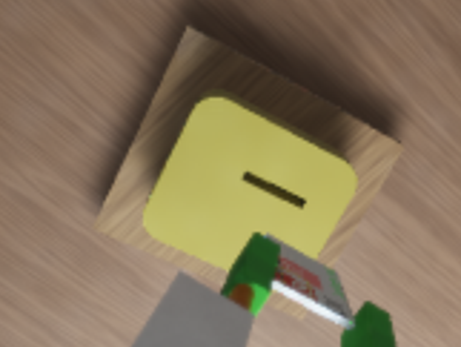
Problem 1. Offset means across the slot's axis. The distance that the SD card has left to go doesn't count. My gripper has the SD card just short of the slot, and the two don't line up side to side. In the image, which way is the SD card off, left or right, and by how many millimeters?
Right, 3.6 mm

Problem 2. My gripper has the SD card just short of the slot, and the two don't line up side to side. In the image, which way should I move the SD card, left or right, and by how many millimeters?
Left, 3.6 mm

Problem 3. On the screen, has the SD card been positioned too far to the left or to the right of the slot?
It has been positioned too far to the right.

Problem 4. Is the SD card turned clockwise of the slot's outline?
Yes.

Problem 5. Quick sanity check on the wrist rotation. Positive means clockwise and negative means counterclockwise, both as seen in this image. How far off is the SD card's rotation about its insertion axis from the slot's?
4°
